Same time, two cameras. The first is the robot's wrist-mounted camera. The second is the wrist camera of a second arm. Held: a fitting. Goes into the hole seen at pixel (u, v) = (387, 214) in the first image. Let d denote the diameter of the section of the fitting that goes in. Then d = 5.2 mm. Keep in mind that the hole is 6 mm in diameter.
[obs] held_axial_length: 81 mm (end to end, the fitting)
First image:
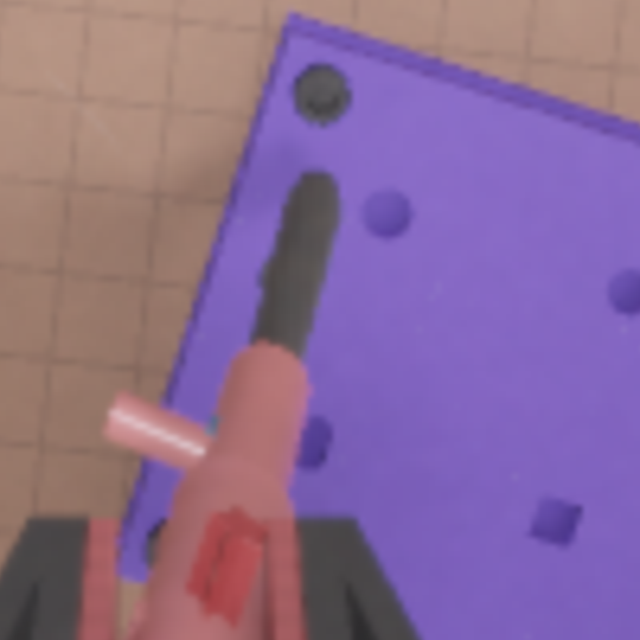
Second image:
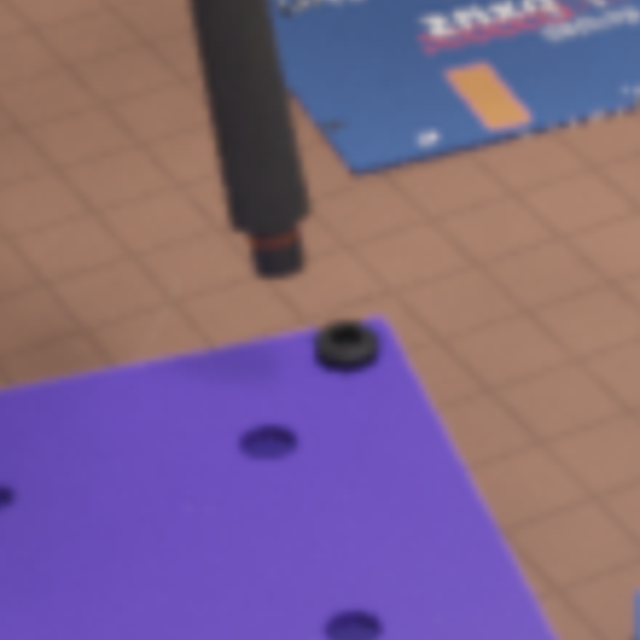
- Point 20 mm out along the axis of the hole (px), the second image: (252, 257)
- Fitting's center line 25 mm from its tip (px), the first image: (286, 312)
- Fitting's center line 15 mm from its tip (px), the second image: (250, 114)

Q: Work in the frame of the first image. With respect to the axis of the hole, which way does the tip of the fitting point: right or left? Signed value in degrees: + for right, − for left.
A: 11

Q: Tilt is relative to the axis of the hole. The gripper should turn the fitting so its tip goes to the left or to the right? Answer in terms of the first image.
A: So the tip goes to the left.
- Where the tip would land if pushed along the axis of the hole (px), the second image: (288, 371)

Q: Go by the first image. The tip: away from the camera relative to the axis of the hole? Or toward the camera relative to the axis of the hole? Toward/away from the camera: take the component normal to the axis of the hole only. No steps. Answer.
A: Toward
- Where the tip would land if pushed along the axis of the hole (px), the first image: (311, 144)
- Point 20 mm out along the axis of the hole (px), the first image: (406, 304)
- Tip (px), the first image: (317, 190)
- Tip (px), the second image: (280, 269)
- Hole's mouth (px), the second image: (268, 442)
